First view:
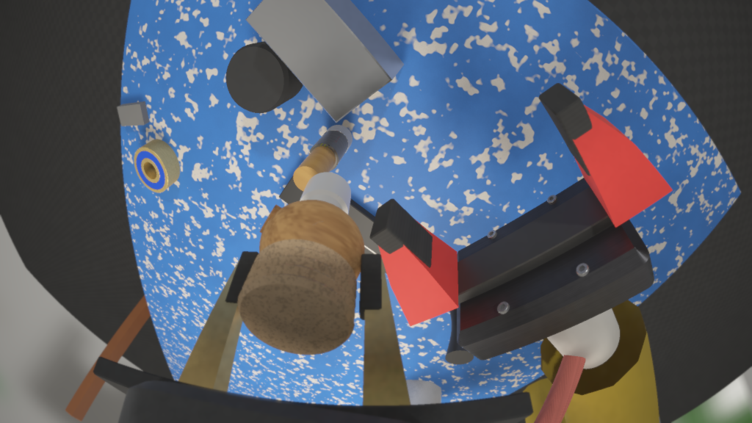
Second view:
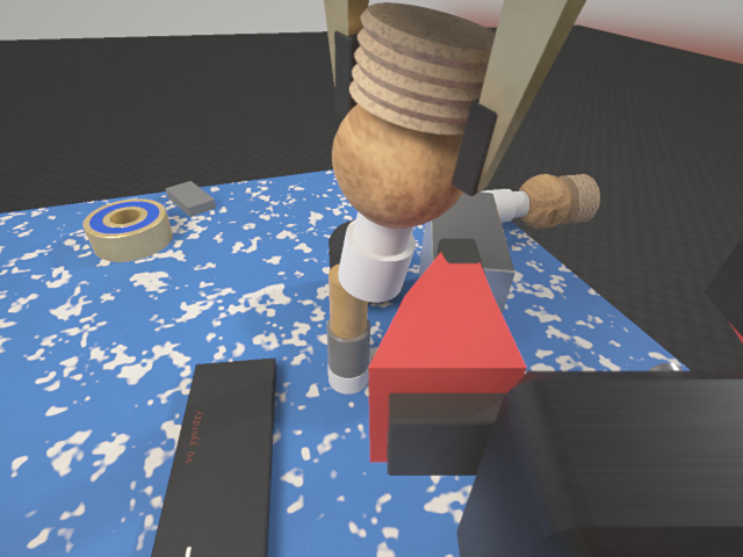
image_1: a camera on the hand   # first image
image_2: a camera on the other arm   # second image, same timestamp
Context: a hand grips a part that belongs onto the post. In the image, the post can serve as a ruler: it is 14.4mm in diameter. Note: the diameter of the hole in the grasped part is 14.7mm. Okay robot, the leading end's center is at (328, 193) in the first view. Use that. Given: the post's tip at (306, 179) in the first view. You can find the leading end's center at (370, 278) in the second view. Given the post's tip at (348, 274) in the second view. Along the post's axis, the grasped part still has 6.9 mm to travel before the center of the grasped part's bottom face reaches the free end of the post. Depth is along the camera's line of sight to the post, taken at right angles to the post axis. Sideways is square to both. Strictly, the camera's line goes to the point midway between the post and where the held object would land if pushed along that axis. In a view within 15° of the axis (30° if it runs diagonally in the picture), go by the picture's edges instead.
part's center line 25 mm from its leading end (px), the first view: (319, 222)
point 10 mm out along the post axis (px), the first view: (299, 189)
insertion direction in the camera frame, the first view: [0.17, -0.55, 0.82]
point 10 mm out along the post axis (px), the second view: (348, 251)
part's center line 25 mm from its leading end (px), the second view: (386, 217)
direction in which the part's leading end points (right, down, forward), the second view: [-0.20, 0.72, 0.67]
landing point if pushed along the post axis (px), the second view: (369, 294)
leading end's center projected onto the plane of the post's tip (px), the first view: (332, 185)
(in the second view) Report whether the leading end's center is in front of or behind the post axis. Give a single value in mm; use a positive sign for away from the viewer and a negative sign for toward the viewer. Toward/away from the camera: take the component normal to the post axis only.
-10.8
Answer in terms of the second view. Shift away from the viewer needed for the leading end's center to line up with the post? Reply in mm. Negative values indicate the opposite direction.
+10.8
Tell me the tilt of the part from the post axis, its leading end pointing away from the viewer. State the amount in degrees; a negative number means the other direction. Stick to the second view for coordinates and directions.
+5
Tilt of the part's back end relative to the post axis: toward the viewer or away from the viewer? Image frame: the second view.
toward
